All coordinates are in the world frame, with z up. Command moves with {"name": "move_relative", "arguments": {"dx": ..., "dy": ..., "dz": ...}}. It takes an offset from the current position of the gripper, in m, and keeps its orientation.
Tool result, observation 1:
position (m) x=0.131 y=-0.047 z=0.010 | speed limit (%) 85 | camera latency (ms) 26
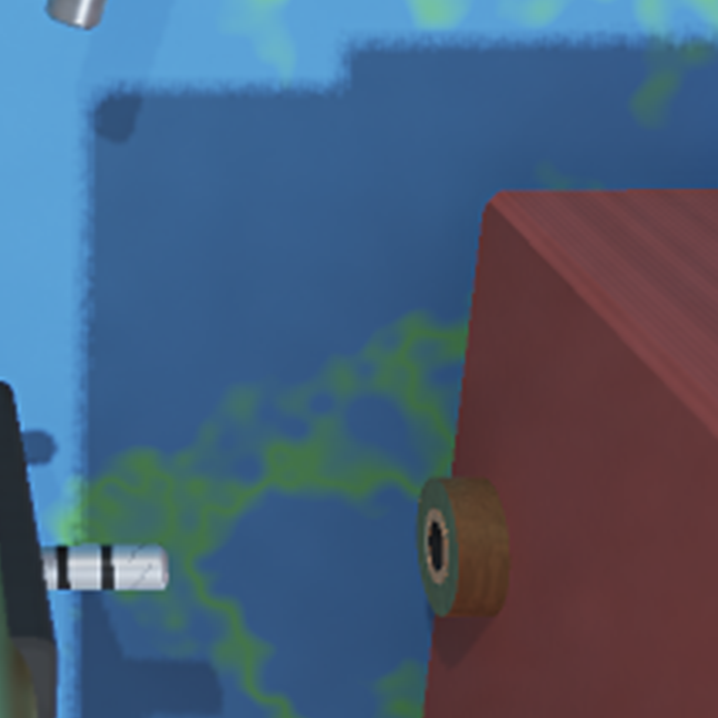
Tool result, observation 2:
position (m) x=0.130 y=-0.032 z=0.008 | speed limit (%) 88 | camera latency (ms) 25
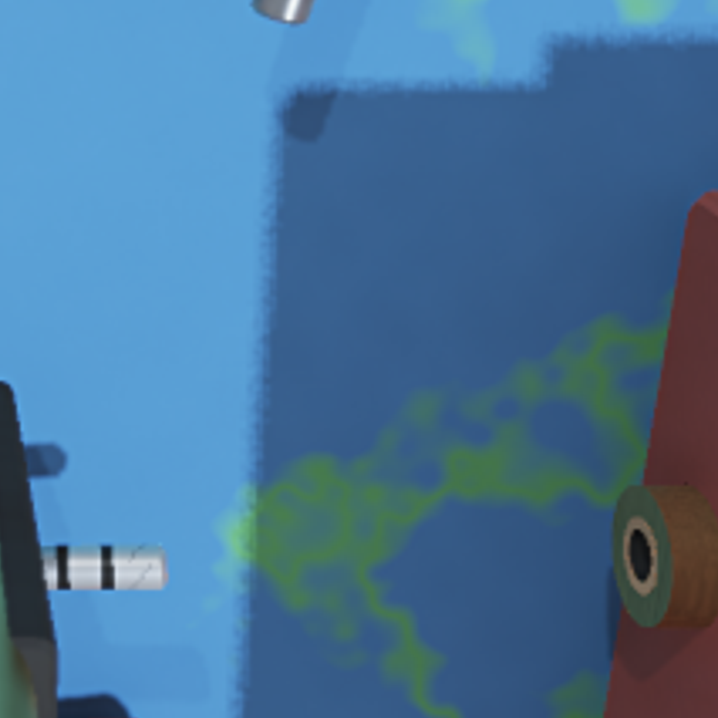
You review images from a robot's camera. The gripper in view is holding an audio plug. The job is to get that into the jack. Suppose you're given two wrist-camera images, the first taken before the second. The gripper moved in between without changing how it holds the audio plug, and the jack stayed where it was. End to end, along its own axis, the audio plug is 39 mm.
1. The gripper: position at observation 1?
x=0.131 y=-0.047 z=0.010
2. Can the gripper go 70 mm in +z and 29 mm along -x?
{"name": "move_relative", "arguments": {"dx": -0.029, "dy": 0.000, "dz": 0.070}}
